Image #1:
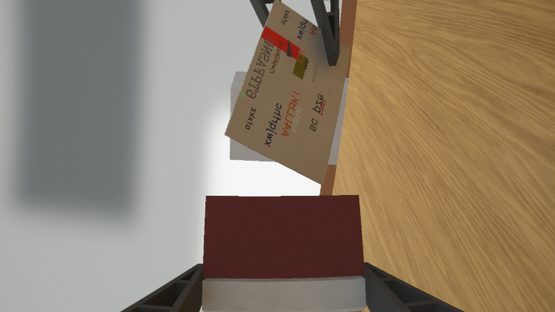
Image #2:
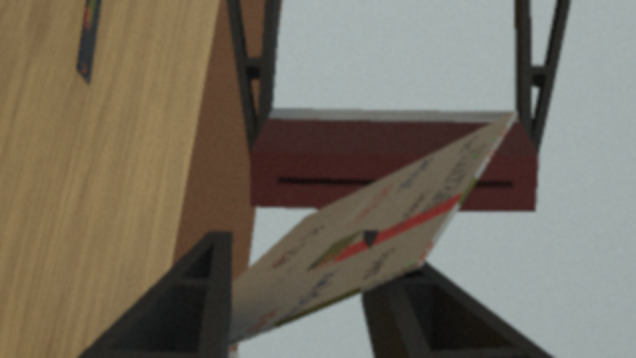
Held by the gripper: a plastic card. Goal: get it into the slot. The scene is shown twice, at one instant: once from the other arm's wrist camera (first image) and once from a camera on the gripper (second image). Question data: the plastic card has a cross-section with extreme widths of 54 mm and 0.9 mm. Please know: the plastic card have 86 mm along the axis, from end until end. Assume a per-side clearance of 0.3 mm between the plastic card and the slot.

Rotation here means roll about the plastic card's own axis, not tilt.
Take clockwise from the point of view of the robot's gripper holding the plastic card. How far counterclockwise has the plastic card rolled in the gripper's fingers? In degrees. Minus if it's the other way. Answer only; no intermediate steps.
+31.9
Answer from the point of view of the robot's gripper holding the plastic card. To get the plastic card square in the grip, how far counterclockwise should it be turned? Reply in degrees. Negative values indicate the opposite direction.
-31.9
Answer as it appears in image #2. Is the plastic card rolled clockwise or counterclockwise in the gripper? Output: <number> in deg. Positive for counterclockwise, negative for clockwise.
+31.9
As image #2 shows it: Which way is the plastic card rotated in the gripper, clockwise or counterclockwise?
counterclockwise
